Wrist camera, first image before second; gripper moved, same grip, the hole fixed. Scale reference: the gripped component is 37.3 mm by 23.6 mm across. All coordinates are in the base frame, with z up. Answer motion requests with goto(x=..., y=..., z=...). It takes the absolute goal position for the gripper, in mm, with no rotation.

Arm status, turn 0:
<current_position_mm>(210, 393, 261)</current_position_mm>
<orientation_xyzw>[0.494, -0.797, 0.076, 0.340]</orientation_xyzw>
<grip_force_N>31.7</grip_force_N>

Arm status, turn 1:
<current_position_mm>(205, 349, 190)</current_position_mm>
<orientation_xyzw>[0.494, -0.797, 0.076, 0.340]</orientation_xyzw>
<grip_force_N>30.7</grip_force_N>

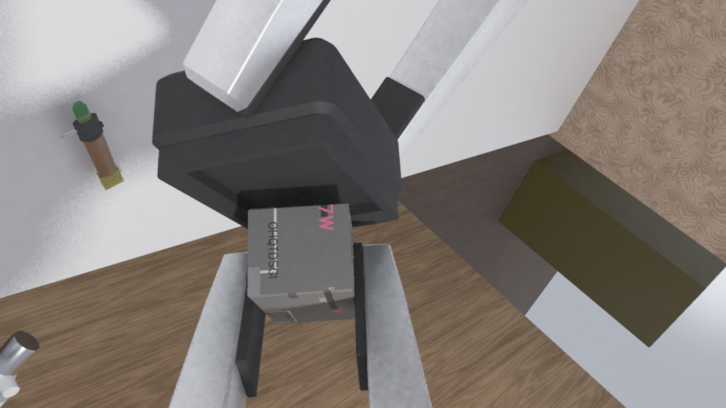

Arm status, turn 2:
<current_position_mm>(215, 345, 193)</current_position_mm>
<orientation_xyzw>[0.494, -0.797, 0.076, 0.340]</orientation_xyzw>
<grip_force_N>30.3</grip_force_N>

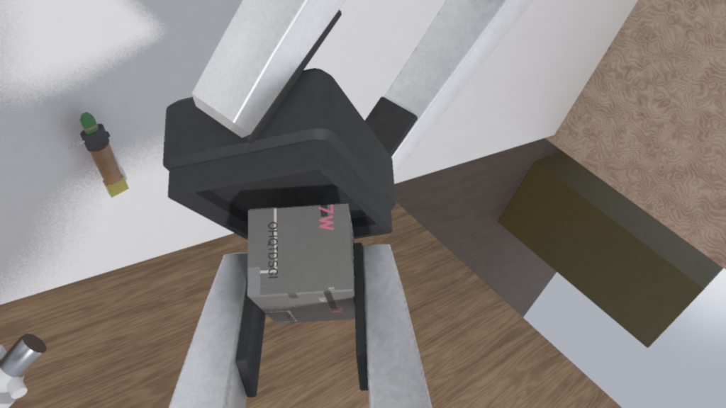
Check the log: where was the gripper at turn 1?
(205, 349, 190)

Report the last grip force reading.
30.3 N

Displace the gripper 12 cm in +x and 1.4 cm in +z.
goto(x=335, y=345, z=207)
